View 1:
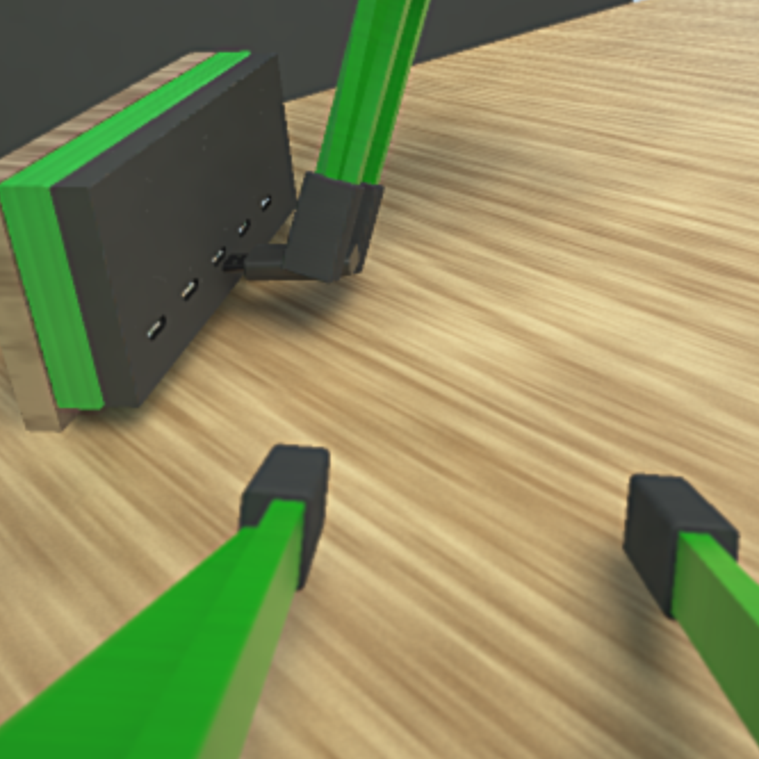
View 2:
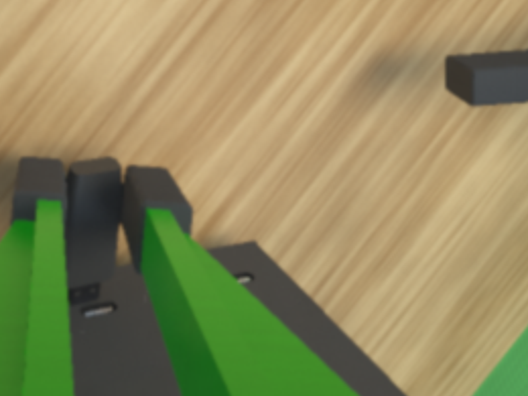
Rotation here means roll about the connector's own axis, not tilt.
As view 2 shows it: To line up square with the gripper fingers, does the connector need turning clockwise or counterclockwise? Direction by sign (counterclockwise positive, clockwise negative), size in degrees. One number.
-21
